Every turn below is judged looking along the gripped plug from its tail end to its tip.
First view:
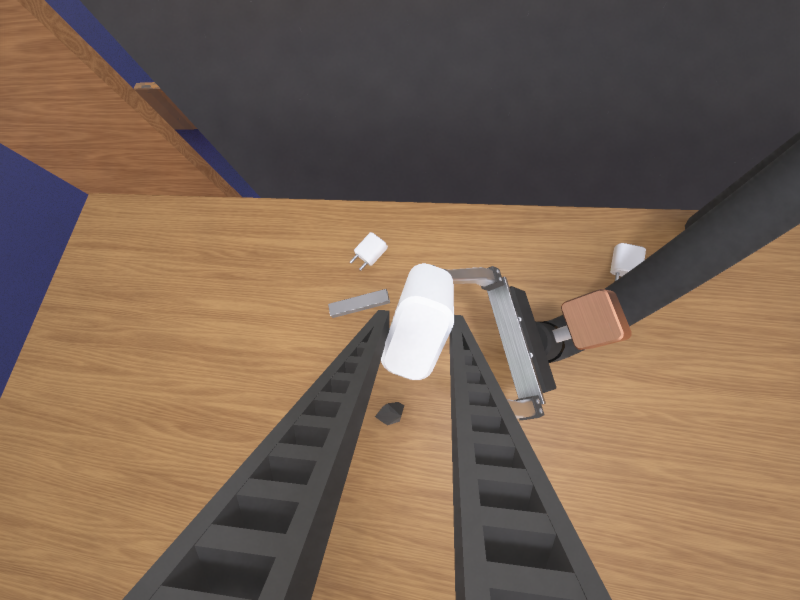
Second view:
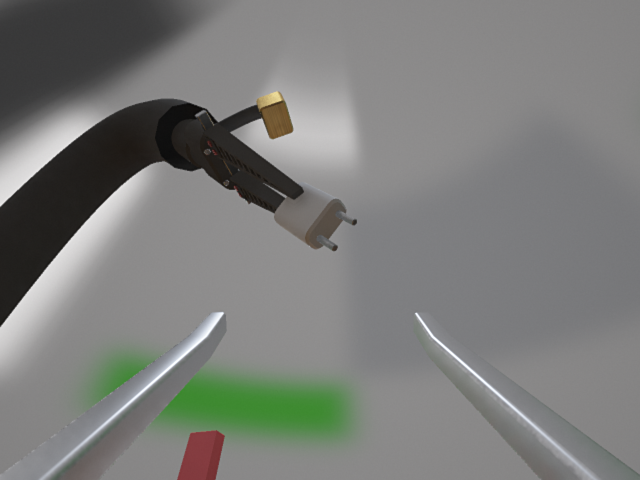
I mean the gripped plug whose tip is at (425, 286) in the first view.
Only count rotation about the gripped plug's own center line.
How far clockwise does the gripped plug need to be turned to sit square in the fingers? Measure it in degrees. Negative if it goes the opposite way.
-17
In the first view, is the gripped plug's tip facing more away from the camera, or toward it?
away
